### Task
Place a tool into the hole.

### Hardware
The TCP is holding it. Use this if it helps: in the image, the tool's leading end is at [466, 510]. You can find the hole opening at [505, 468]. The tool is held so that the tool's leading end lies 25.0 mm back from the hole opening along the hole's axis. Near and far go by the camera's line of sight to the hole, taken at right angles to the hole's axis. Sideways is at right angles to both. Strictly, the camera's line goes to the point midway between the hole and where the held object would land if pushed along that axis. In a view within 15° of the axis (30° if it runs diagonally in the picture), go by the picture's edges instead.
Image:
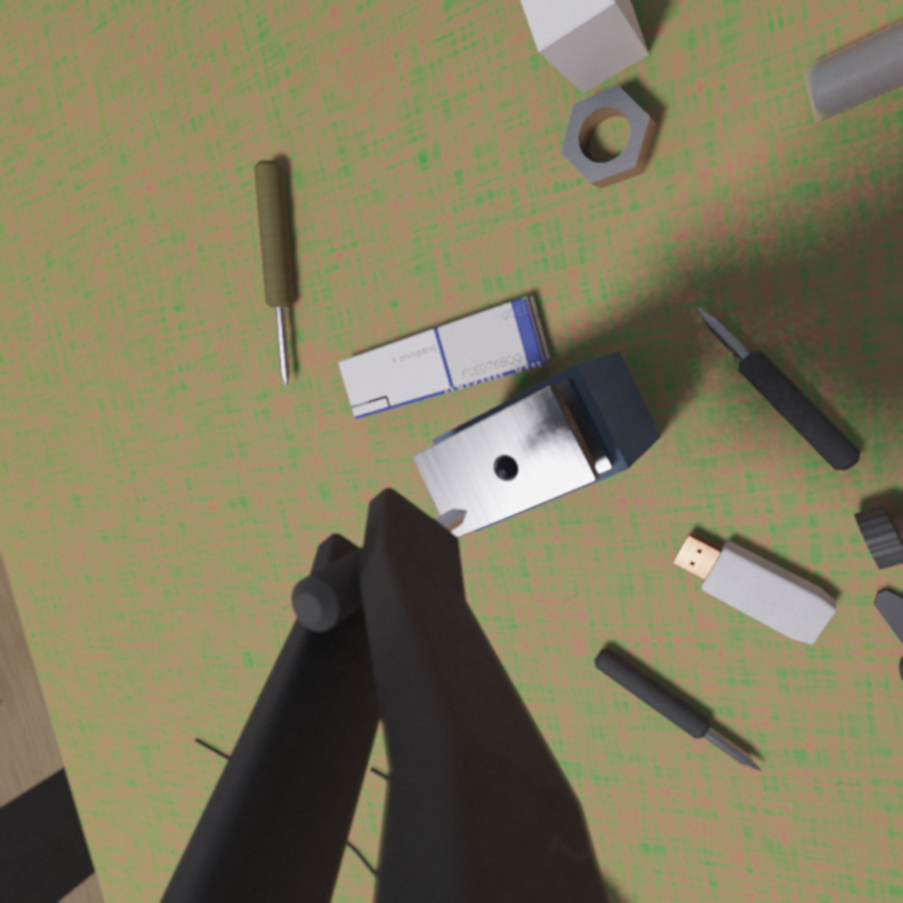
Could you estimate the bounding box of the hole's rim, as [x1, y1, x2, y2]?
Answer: [495, 456, 516, 479]

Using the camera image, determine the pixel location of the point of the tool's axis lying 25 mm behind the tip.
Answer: [424, 536]

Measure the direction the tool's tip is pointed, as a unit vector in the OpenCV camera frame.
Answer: [0.39, -0.15, 0.91]

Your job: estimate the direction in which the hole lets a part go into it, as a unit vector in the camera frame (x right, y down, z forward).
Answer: [0.45, -0.20, 0.87]

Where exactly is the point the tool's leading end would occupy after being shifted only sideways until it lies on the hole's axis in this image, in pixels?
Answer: [467, 490]

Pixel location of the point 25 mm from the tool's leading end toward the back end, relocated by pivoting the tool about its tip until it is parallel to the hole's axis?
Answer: [417, 542]

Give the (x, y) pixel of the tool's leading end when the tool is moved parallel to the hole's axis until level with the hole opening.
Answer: [504, 486]

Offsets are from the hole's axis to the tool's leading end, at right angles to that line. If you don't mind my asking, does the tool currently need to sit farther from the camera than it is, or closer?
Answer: closer

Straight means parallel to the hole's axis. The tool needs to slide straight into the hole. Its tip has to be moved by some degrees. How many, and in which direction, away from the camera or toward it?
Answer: 5 degrees, toward the camera.

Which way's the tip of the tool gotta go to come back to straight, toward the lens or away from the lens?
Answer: Toward
